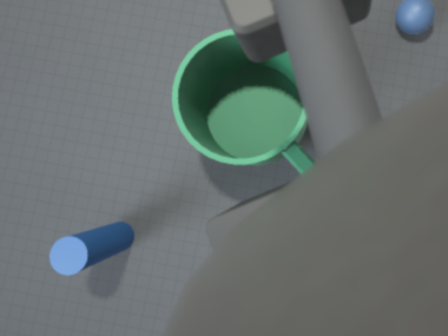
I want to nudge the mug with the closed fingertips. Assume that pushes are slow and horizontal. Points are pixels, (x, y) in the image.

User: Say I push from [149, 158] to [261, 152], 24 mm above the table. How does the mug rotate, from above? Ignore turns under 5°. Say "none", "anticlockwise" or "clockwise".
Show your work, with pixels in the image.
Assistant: In the image, it goes mostly right.
The center of mass is at [256, 112].
The push's line passes below the center of mass.
Pushing right, below the center of mass, turns it counterclockwise.
Answer: anticlockwise
